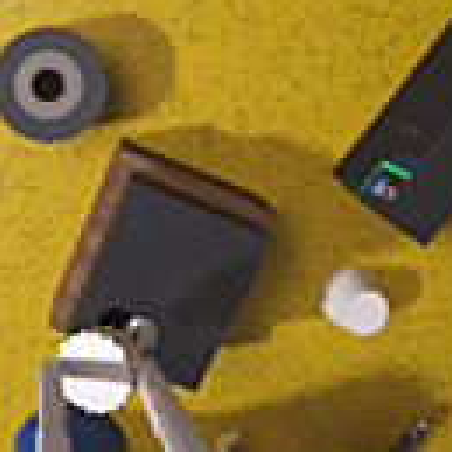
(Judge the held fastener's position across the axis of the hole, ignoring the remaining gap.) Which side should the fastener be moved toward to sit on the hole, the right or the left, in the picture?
left
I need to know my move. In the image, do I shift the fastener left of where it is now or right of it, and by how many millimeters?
Left of it, 7.7 mm
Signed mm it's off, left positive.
-7.7 mm
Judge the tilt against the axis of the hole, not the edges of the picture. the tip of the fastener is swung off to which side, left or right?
right
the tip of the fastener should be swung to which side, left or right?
left
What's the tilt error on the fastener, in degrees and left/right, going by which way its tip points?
25° right
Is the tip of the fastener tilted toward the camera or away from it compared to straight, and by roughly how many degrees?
Away from the camera, 6°
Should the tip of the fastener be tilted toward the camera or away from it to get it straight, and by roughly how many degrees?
Toward the camera, 6°
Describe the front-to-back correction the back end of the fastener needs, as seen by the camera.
Leaning away from the camera
